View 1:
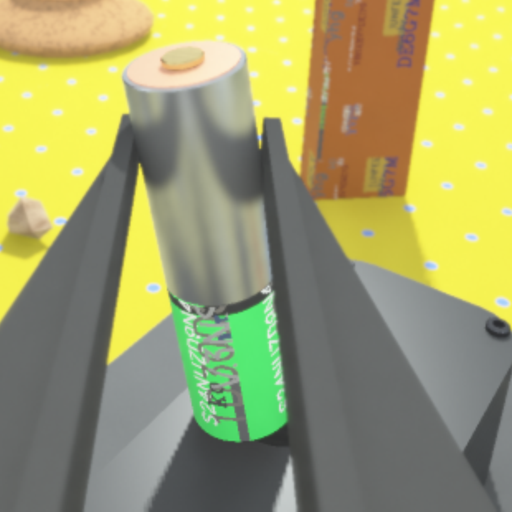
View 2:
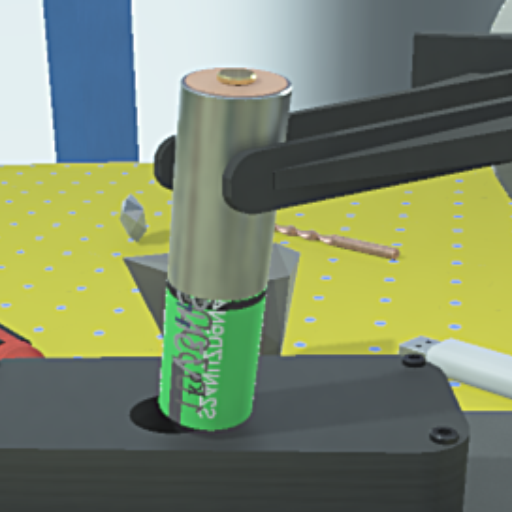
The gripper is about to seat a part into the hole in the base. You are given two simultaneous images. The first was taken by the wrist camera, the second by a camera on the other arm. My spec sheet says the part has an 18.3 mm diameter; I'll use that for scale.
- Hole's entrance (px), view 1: (279, 406)
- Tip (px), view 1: (244, 402)
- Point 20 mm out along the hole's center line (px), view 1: (287, 318)
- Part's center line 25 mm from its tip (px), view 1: (223, 287)
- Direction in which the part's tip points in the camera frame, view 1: [0.16, 0.89, 0.42]
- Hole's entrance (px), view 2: (174, 413)
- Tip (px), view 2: (205, 404)
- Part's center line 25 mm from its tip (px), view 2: (215, 294)
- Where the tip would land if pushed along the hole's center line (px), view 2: (205, 421)
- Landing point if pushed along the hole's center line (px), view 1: (243, 418)

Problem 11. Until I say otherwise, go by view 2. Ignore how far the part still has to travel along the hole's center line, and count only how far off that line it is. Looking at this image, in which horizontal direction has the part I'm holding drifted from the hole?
To the right.

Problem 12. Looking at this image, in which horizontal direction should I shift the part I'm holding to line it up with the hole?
To the left.

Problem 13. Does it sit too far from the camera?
No.

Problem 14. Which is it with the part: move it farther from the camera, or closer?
Move it farther from the camera, 4.1 mm.

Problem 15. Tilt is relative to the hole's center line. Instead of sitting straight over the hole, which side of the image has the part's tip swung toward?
Left

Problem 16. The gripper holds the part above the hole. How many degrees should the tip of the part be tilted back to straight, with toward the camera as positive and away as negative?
+9°

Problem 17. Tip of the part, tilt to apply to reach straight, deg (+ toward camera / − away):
9°
